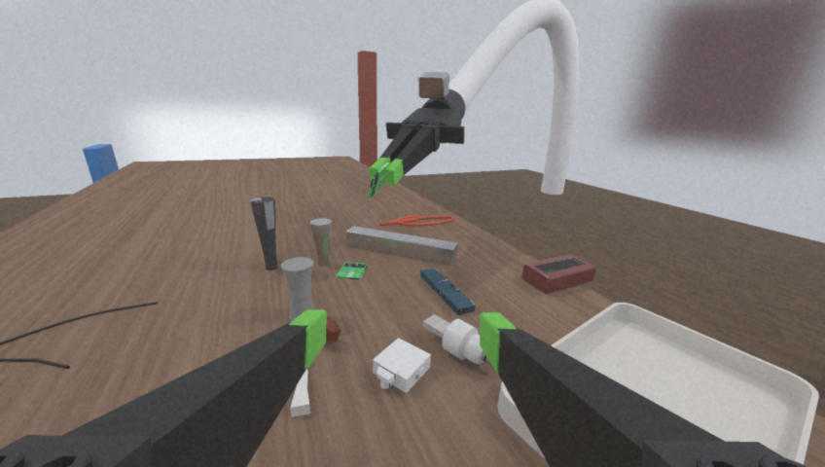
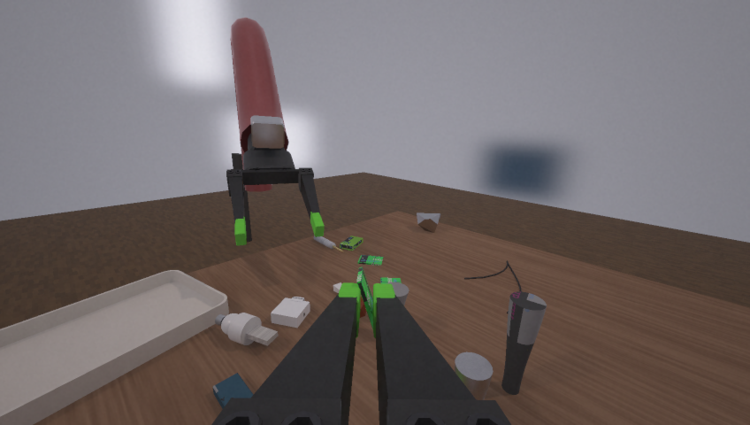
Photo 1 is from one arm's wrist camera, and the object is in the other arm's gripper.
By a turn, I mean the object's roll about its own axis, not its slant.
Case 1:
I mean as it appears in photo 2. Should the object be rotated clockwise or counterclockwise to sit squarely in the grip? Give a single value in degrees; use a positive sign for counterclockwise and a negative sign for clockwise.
-20
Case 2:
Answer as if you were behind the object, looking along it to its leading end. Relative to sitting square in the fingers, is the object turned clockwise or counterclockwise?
Counterclockwise
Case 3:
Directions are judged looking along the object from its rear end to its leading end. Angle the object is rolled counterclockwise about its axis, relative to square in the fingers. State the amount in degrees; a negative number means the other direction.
20
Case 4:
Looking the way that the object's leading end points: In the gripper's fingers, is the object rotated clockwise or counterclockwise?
Counterclockwise
